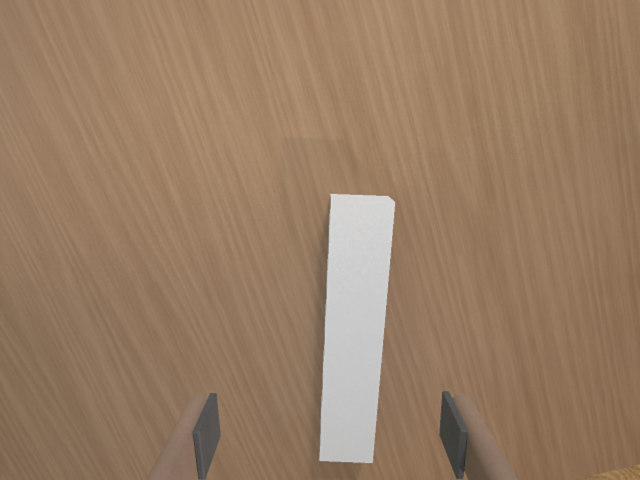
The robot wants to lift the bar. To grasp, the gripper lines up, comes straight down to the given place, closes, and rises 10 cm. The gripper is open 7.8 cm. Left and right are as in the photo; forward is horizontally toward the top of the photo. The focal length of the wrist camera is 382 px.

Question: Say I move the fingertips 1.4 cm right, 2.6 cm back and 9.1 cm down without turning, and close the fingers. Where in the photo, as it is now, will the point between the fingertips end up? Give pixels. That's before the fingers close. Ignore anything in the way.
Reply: (350, 346)

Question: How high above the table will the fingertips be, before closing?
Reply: 2.8 cm

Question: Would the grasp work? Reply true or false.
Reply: false

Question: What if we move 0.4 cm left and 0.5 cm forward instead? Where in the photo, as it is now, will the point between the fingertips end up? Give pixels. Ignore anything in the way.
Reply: (318, 402)

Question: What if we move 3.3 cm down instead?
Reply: (328, 360)

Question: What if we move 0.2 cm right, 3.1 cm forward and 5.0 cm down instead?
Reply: (332, 281)

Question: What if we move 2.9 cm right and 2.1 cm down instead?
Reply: (400, 378)

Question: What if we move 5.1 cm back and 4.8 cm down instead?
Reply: (327, 435)

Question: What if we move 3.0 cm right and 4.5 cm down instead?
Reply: (392, 347)
